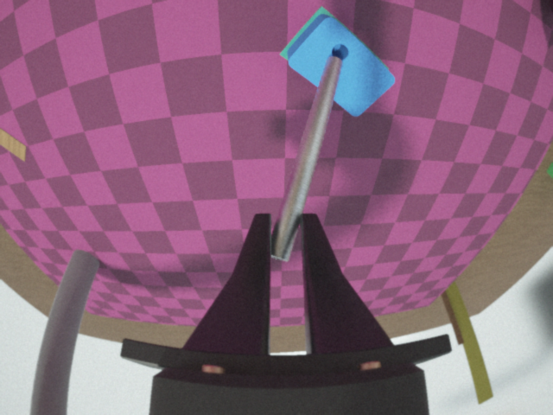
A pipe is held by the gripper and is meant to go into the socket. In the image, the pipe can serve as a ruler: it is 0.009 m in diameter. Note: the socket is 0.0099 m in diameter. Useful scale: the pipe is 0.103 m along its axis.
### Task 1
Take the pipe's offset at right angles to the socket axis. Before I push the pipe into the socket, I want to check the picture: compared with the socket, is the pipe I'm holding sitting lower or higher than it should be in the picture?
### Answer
lower
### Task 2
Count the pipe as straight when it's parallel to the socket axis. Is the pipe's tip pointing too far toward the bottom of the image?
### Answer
No
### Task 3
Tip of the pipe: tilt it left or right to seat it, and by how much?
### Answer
Left by 17°
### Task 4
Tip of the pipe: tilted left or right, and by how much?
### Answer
Right by 17°
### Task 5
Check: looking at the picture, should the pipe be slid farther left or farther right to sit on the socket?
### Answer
Farther right
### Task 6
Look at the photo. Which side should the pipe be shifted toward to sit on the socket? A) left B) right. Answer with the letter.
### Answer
B
